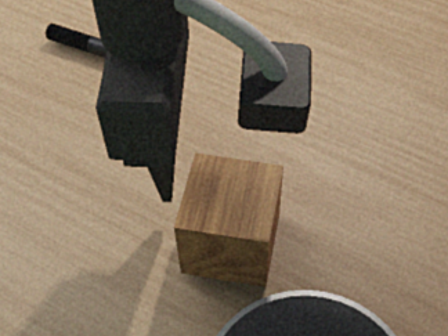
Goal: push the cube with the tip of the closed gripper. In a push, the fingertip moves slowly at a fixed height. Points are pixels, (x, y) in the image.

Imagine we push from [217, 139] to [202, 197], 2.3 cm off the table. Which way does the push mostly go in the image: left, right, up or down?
down

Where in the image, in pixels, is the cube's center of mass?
[231, 220]

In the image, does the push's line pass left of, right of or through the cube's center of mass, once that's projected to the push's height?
Left of it

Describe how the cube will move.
It slides, and turns counterclockwise by about 15° (seen from above).
